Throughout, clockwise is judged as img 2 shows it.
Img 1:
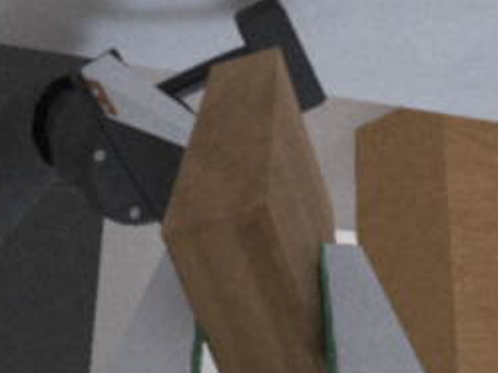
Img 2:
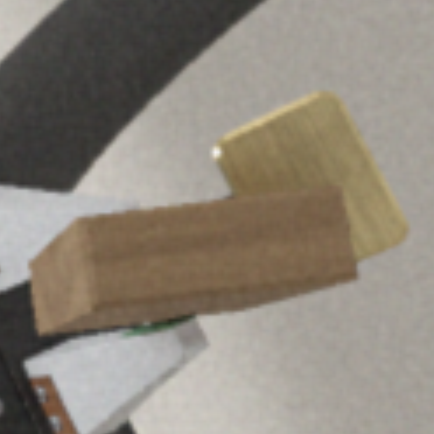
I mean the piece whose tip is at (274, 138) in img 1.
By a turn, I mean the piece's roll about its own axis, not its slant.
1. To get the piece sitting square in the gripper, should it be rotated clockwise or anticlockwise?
anticlockwise
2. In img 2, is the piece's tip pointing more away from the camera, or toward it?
toward
